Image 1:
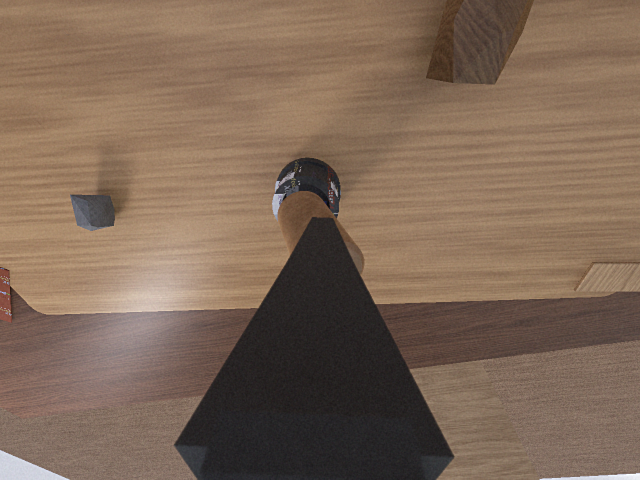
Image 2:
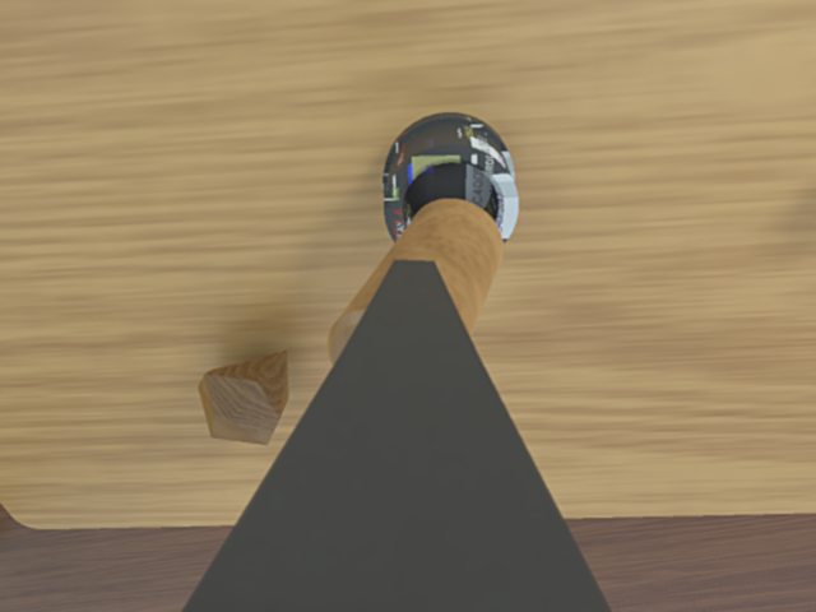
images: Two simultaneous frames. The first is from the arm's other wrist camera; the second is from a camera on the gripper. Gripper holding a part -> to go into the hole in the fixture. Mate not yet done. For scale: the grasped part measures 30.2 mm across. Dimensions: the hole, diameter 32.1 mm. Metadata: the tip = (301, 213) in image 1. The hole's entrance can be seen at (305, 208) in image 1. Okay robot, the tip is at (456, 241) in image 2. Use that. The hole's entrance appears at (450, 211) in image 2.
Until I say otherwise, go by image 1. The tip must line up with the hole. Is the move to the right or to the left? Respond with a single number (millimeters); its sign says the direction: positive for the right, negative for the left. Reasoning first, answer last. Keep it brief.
Tip at (301, 213), hole at (305, 208)
Gap along the axis ≈ 14.0 mm
Pushed straight in, it lands at (303, 202)
Its miss has a component of 3.2 px to the left
Scale that way ≈ 1.52 px/mm
Offset = 3.2 / 1.52 = 2.1 mm
So: 2.1

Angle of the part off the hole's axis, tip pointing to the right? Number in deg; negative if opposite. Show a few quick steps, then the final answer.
Tip at (301, 213)
10 mm back along its center line: (305, 220)
If it were straight, that would be at (300, 221)
The difference has a component of 5.1 px to the right
At about 1.73 px/mm, that's 5.1 / 1.73 = 2.9 mm
Its tail end leans asin(2.9 / 10) = 17° that way, so its tip points to the left
So: -17

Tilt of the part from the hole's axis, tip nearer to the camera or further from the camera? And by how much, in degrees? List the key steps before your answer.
Tip at (301, 213)
10 mm back along its center line: (305, 220)
If it were straight, that would be at (300, 221)
The difference has a component of 1.4 px nearer to the camera
At about 1.49 px/mm, that's 1.4 / 1.49 = 0.9 mm
Its tail end leans asin(0.9 / 10) = 5° that way, so its tip points further from the camera
So: Further, 5 deg

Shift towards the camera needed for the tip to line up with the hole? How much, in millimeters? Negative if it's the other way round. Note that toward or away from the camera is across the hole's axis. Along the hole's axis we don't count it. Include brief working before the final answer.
Image 1: tip at (301, 213), hole at (305, 208)
Image 2: tip at (456, 241), hole at (450, 211)
Let g be the gap along the axis, d the offset away from image 1's camera, and s the offset to the right in image 1
s ≈ -2.1 mm
In image 1 it looks 3.4 mm out along the axis: 0.46 g + 0.89 d + 0.01 s = 3.4
In image 2 it looks 9.3 mm out along the axis: 0.41 g - 0.87 d - 0.28 s = 9.3
Solving: g = 14.0 mm, d = -3.4 mm
So: -3.4
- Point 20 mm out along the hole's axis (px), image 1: (303, 223)
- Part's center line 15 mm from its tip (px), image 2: (443, 265)
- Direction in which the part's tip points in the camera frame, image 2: [0.33, -0.56, 0.76]
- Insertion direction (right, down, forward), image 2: [0.03, -0.56, 0.83]
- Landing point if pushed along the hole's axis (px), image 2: (454, 221)
